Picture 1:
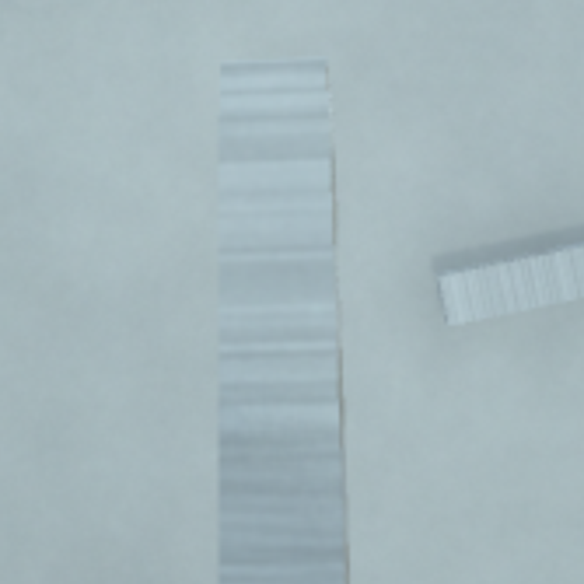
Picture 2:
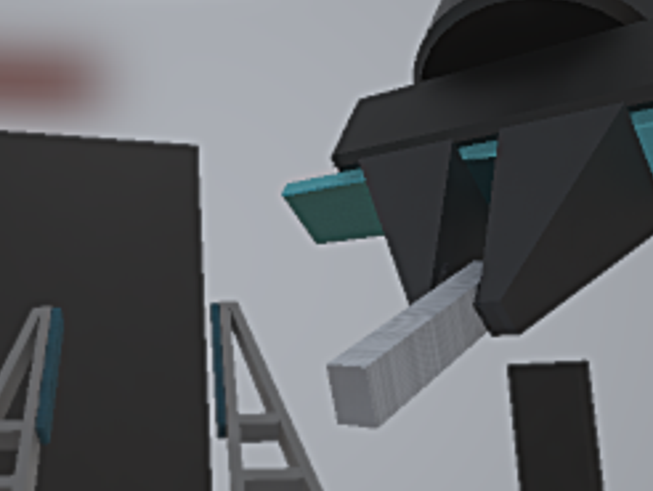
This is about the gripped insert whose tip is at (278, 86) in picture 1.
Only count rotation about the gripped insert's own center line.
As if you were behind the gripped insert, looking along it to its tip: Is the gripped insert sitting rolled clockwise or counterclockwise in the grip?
Counterclockwise
